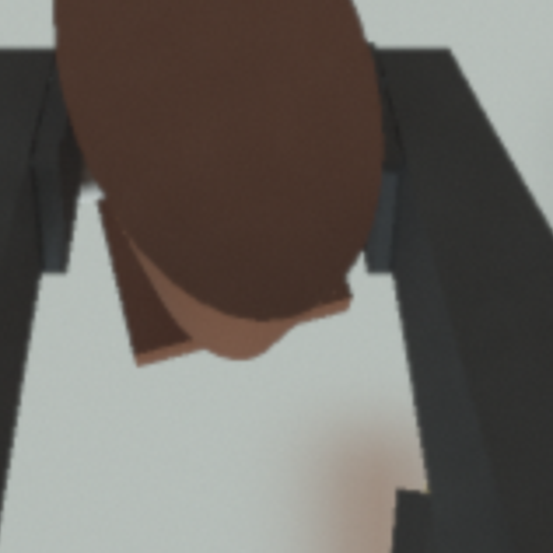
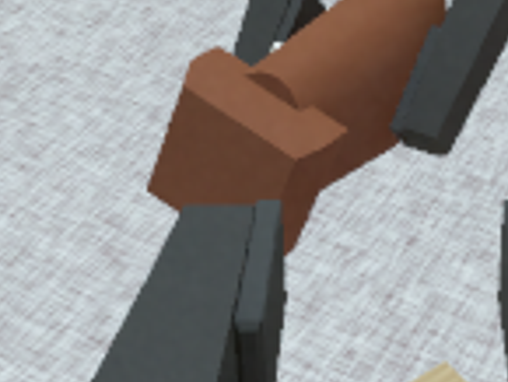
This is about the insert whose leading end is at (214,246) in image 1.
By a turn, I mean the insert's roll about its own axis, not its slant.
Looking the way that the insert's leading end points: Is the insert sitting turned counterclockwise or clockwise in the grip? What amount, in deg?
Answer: Counterclockwise, 15°
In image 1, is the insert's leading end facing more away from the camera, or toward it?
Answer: Away
